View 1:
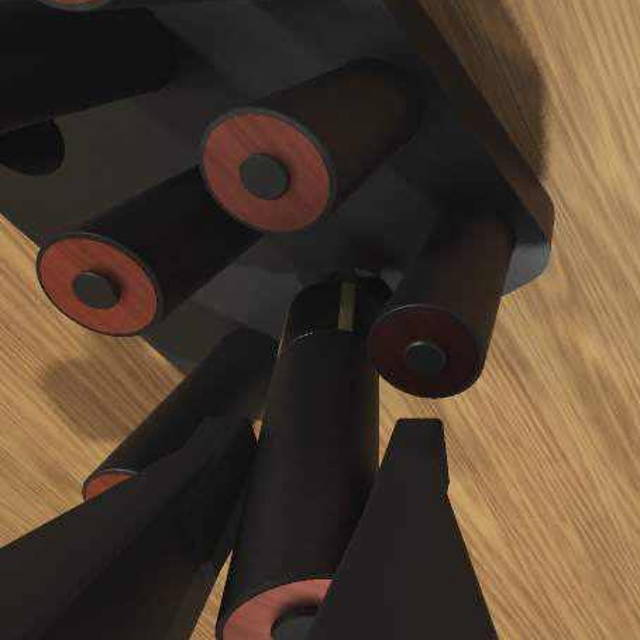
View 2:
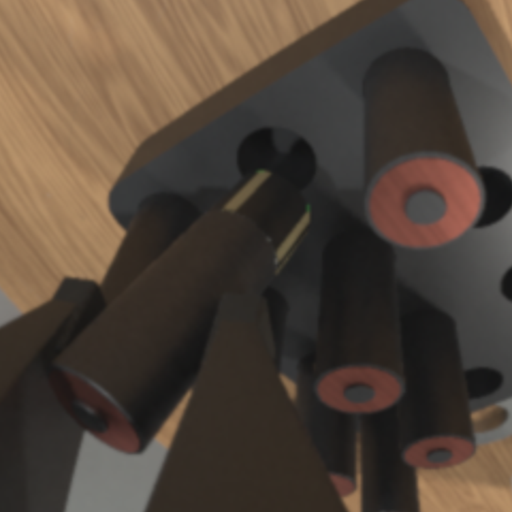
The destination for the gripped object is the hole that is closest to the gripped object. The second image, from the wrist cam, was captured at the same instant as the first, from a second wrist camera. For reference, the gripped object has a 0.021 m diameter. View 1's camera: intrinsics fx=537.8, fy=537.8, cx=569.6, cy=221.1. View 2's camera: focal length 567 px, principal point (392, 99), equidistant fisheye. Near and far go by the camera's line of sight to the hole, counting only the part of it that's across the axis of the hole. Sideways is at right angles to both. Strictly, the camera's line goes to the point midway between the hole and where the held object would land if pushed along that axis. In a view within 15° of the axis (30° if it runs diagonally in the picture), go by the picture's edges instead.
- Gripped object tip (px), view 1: (334, 314)
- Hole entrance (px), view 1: (357, 302)
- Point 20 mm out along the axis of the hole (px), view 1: (326, 348)
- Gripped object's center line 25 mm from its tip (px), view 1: (326, 387)
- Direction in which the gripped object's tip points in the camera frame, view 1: [-0.30, -0.48, 0.83]
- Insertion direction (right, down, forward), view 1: [0.02, -0.42, 0.91]
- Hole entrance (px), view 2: (276, 162)
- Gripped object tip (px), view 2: (272, 207)
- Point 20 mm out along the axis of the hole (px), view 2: (265, 208)
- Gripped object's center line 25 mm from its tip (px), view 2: (221, 265)
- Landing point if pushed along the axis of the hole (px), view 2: (278, 178)
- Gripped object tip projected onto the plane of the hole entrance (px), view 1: (354, 286)

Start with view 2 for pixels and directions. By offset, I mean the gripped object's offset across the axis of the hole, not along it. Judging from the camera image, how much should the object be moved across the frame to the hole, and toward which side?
2 mm toward the left

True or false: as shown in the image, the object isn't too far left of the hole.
True

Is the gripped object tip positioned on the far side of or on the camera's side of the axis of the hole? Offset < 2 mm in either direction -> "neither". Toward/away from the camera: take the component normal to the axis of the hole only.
Far side

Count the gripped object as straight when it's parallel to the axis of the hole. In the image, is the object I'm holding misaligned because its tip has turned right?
Yes

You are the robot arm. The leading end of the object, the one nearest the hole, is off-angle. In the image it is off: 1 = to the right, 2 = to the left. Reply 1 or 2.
1

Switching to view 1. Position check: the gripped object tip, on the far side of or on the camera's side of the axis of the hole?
Camera's side
